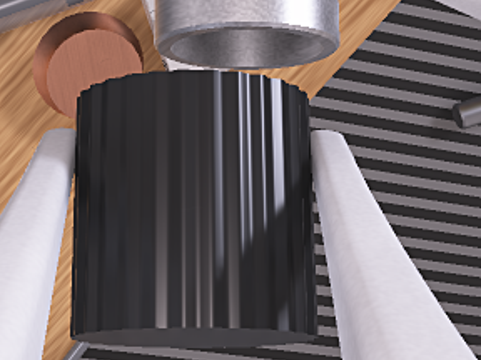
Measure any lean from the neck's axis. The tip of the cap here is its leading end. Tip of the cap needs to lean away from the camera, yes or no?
No

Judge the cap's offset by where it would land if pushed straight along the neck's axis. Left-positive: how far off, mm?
7.2 mm

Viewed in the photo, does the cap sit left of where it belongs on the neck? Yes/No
Yes

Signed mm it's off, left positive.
7.2 mm
